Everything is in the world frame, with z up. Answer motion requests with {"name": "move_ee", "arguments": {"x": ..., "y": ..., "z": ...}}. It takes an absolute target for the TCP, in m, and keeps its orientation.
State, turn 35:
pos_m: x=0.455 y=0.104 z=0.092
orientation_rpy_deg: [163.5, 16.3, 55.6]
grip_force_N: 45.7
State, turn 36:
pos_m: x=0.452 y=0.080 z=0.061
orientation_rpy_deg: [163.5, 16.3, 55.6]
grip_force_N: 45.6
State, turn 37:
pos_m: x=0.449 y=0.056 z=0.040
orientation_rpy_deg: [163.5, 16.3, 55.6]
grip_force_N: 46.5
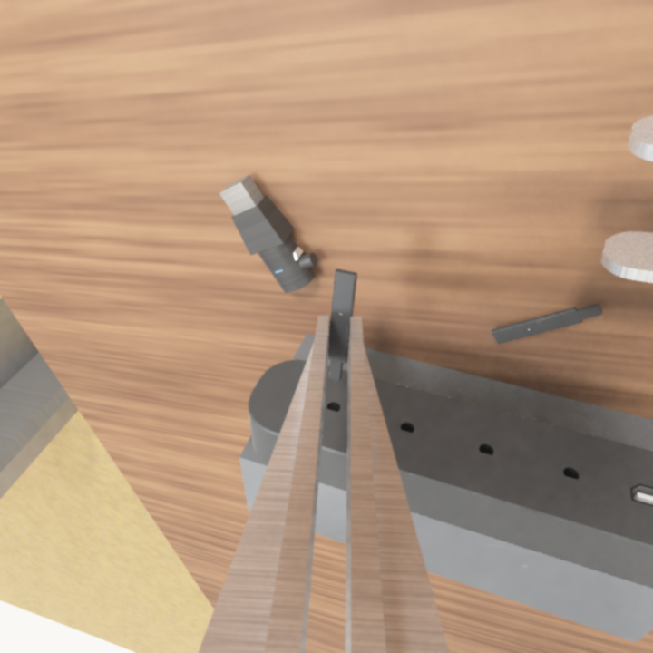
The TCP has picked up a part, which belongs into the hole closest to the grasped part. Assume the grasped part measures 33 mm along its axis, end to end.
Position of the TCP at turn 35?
x=0.455 y=0.104 z=0.092
